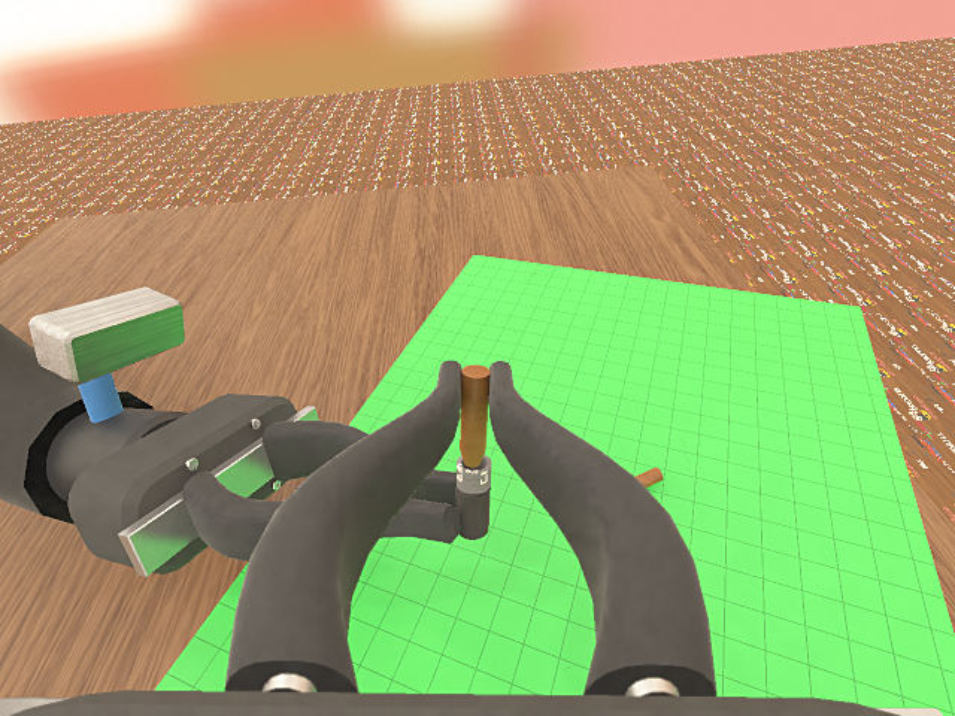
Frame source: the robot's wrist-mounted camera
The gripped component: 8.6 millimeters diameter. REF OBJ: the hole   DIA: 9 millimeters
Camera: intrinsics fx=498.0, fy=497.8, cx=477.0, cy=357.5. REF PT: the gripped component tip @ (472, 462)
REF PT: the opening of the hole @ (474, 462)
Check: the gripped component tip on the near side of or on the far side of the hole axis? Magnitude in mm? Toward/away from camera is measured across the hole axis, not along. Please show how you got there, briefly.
Leading end at (472, 462), hole at (474, 462)
Gap along the axis ≈ 2.5 mm
Pushed straight in, it lands at (472, 468)
Its miss has a component of 5.8 px to the near side
Scale that way ≈ 1.77 px/mm
Offset = 5.8 / 1.77 = 3.3 mm
=> near side, 3.3 mm

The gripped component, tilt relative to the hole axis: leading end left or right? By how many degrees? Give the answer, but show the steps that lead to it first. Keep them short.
Leading end at (472, 462)
30 mm back along its center line: (475, 382)
If it were straight, that would be at (474, 380)
The difference has a component of 1.4 px right
At about 3.28 px/mm, that's 1.4 / 3.28 = 0.4 mm
Its back end leans asin(0.4 / 30) = 1° that way, so its leading end points left
=> left, 1°
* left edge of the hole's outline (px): (460, 462)
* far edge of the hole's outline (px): (474, 455)
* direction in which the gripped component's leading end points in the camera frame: [-0.04, 0.90, 0.44]
